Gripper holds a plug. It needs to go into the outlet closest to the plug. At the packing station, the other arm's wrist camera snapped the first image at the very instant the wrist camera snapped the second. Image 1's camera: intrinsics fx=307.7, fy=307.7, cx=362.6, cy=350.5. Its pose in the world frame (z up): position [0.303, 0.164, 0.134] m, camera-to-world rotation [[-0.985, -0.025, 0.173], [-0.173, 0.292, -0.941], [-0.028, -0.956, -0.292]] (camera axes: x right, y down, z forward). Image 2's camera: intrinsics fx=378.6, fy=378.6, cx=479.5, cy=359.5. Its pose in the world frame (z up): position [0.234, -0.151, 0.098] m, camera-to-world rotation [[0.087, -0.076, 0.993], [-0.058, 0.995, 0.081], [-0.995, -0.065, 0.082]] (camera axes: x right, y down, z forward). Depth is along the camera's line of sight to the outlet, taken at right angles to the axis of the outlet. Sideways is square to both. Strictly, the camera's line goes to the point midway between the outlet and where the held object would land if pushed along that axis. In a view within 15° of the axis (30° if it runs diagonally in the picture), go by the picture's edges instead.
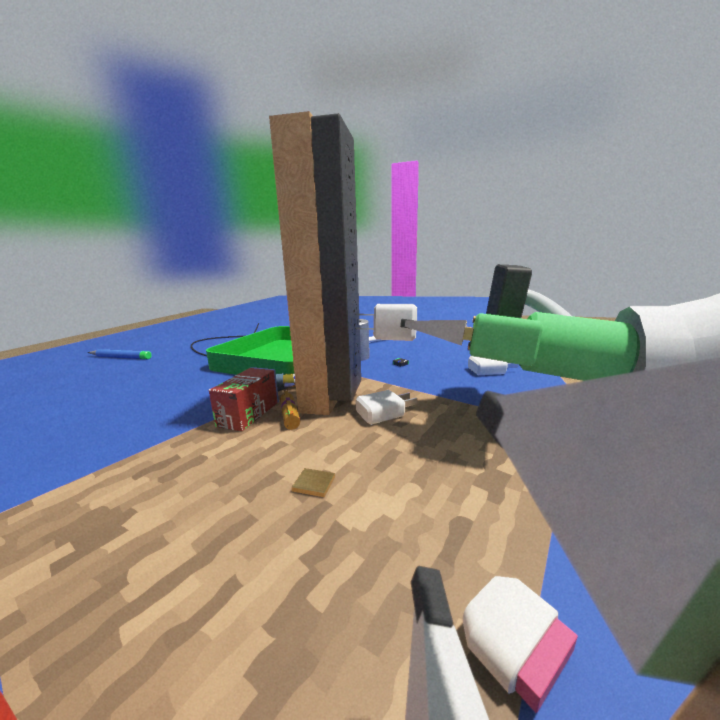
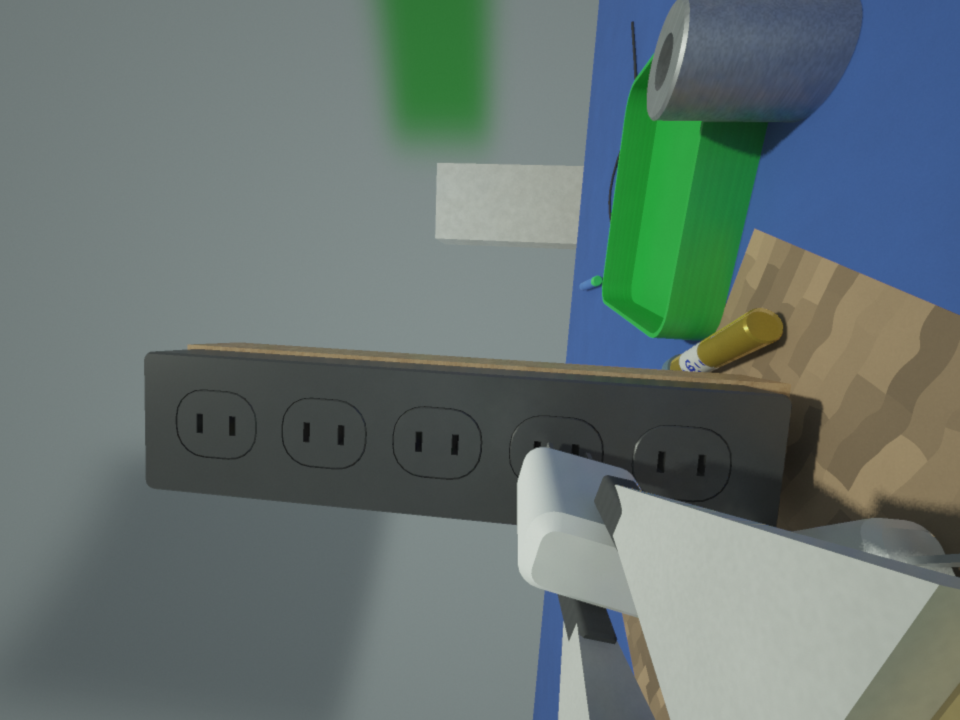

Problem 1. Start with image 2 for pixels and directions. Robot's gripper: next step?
Tilt the plug's back end 2° to the right and 5° nearer to the camera, pivoting on its leading end. Twist it 12° anticlockwise, as seen from its back end. Move the plug 3 mm to the left and 1 mm nearer to the camera. Then slide it straight in.
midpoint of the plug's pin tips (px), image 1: (356, 321)
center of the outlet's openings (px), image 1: (354, 317)
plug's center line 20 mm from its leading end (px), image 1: (377, 321)
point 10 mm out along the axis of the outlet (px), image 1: (365, 318)
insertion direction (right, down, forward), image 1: [-0.98, -0.02, 0.17]
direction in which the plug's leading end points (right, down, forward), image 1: [-0.96, -0.05, 0.26]
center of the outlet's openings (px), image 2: (555, 453)
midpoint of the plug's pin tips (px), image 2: (566, 455)
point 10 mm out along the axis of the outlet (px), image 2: (559, 463)
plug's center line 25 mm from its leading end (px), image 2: (578, 494)
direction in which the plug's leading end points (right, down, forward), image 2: [0.09, -0.17, 0.98]
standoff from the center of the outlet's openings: 2 mm
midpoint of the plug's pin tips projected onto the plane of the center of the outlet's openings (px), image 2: (565, 454)
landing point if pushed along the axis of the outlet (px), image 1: (354, 321)

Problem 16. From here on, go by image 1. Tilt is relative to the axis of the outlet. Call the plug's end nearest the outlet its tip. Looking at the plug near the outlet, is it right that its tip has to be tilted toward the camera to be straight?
Yes

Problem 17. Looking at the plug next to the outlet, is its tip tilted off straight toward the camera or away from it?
Its tip is tilted off away from the camera.

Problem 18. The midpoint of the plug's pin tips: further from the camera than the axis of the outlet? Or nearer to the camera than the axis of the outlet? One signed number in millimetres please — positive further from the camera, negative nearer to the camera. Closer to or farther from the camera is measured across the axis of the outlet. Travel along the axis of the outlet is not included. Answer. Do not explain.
1

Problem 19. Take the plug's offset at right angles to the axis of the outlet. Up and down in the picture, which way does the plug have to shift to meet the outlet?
Up

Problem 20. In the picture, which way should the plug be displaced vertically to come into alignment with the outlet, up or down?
Up
